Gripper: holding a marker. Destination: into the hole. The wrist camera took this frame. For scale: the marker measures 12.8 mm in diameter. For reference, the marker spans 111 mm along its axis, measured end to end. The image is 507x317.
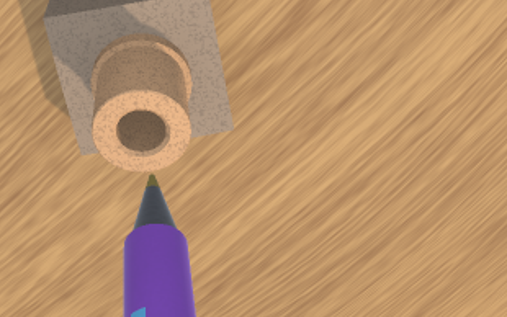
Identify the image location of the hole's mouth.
(141, 133)
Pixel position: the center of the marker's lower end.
(152, 176)
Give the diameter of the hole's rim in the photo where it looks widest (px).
51
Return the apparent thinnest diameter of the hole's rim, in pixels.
41
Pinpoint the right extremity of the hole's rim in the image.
(166, 133)
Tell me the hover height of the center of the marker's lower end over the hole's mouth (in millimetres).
31.4
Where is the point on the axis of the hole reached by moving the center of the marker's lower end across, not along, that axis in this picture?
(141, 200)
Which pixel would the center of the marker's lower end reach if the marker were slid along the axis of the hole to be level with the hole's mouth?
(150, 110)
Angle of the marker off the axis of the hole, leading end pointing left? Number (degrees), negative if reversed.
1
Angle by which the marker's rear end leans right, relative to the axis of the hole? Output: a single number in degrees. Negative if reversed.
1
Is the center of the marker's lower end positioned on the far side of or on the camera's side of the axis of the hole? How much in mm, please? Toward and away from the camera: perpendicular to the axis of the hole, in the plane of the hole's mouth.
7.4 mm to the camera's side
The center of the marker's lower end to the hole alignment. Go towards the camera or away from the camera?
away
